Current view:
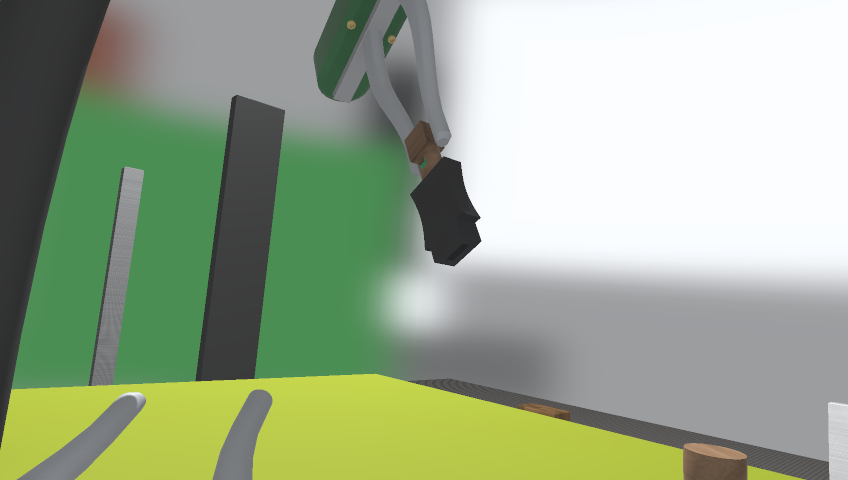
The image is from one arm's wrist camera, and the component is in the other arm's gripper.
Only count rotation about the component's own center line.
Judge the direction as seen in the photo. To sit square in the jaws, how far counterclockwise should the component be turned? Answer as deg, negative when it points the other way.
6
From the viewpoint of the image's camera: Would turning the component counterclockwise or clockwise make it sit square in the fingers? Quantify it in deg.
Counterclockwise, 6 deg
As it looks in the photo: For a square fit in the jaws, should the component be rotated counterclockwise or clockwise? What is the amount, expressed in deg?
Counterclockwise, 6 deg
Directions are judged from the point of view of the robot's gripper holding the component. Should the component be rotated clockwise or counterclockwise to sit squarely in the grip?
Clockwise
